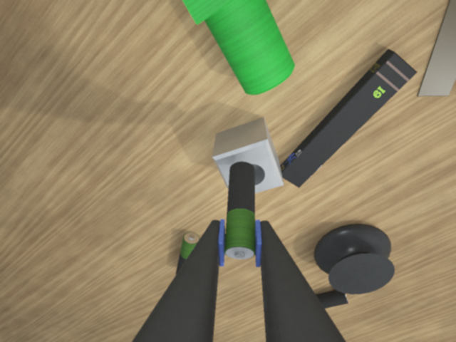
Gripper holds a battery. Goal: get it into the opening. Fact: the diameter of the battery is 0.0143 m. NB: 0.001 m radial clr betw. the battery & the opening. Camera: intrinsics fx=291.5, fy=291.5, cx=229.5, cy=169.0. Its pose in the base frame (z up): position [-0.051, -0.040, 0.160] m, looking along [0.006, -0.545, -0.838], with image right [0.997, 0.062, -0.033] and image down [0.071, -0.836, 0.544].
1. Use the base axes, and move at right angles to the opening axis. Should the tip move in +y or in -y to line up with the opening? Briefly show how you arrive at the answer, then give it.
Move right ≈ 5.6 mm, along [0.99, 0.12, 0.00]
Move away from the camera ≈ 11.6 mm, along [0.12, -0.99, 0.00]
y: 5.6 × 0.12 + 11.6 × -0.99 = -10.8 mm
Answer: -y

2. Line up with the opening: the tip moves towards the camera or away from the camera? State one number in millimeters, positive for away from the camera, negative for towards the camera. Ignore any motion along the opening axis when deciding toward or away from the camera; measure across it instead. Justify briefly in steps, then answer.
Tip at (242, 169), opening at (251, 175)
Gap along the axis ≈ 11.0 mm
Pushed straight in, it lands at (242, 159)
Its miss has a component of 16.1 px towards the camera
Scale that way ≈ 1.39 px/mm
Offset = 16.1 / 1.39 = 11.6 mm
Answer: 11.6

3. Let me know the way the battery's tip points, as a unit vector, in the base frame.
[0.00, 0.29, -0.96]

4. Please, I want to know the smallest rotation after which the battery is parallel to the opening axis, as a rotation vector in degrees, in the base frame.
[-17, 0, 0]

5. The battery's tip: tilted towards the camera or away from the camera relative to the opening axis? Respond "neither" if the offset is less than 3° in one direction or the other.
towards

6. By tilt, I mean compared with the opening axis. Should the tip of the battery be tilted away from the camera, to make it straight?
Yes

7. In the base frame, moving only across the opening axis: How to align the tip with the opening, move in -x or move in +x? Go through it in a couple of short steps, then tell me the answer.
Move right ≈ 5.6 mm, along [0.99, 0.12, 0.00]
Move away from the camera ≈ 11.6 mm, along [0.12, -0.99, 0.00]
x: 5.6 × 0.99 + 11.6 × 0.12 = 6.9 mm
Answer: +x

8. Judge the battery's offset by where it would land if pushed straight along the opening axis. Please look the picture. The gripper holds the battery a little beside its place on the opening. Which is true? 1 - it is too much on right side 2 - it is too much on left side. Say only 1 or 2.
2

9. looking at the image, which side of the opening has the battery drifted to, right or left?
left

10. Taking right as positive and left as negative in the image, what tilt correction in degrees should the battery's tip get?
-2°

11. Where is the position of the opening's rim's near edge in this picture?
(251, 164)

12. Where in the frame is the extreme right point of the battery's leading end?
(254, 169)

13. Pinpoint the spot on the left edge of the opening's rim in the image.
(238, 175)

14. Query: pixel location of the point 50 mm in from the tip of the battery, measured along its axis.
(239, 253)

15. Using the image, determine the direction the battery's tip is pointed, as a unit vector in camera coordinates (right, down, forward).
[0.05, -0.77, 0.64]

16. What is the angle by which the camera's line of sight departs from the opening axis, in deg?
34°

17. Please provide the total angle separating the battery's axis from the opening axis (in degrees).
17°
